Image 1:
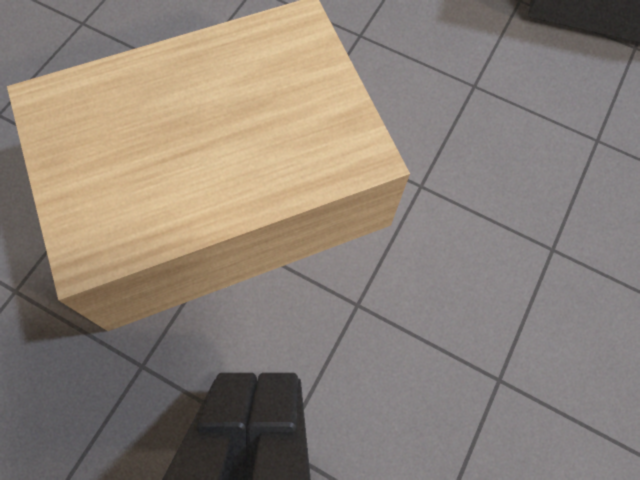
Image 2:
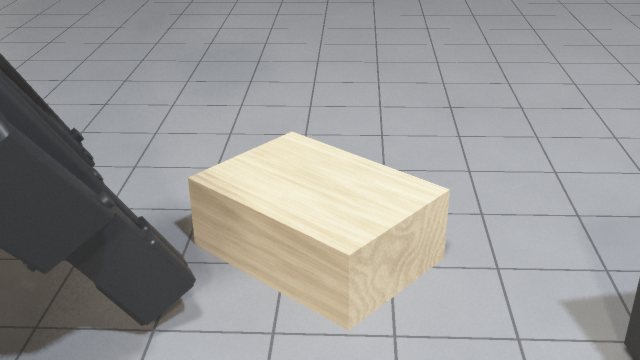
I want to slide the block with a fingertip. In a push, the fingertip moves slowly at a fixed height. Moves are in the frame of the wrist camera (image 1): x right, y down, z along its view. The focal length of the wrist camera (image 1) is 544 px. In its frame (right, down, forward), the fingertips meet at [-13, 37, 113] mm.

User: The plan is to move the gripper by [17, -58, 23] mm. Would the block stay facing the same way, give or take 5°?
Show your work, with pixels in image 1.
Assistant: The push goes from [258, 420] to [336, 156].
In image 1, it goes mostly up.
The center of mass is at [213, 161]. Projected to the push's height, it's at [215, 167].
The push's line passes right of the center of mass.
Pushing up, right of the center of mass, turns it counterclockwise.
Answer: No.

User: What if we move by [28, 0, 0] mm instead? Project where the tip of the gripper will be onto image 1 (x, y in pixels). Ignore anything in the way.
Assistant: [394, 420]
